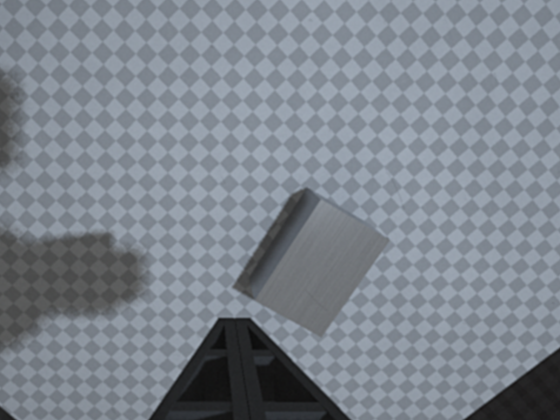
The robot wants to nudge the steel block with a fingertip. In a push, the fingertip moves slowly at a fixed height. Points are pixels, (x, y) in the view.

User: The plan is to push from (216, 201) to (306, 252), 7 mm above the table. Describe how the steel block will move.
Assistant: It slides along with almost no turn.
